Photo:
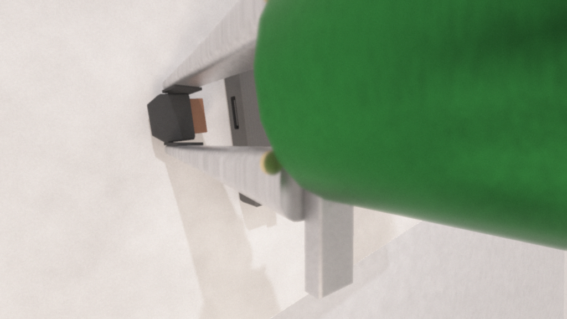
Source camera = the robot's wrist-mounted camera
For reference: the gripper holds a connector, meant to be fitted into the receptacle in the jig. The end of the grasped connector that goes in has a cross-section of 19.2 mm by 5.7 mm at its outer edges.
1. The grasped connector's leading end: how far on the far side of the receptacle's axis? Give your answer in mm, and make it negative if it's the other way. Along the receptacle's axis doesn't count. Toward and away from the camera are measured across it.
0.2

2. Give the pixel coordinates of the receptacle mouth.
(234, 112)

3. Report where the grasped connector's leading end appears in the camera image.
(203, 115)

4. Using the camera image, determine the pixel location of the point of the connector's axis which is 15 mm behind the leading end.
(176, 117)

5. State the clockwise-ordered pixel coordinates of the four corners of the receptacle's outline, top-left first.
(230, 97), (235, 95), (239, 129), (234, 129)

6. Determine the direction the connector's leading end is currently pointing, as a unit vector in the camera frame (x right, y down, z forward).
[0.81, -0.16, 0.57]

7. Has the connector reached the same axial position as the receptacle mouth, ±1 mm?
No

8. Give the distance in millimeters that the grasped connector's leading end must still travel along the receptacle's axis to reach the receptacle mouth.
19.7 mm

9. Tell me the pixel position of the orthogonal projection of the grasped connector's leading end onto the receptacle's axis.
(203, 115)

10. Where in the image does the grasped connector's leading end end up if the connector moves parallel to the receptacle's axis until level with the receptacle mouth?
(234, 113)
